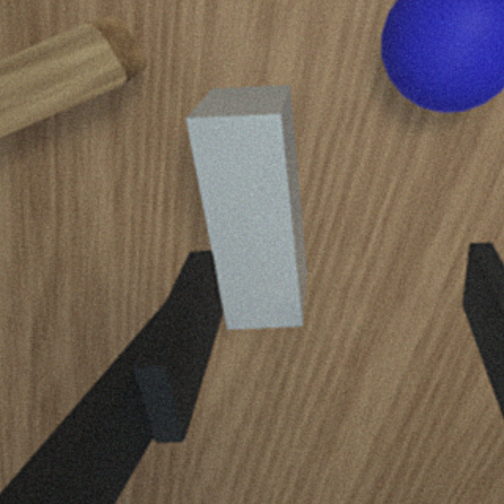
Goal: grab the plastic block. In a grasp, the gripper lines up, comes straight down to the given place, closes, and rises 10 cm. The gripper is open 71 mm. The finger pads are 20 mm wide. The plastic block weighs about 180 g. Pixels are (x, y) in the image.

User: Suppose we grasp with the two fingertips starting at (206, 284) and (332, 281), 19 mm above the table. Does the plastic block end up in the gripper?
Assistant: Yes
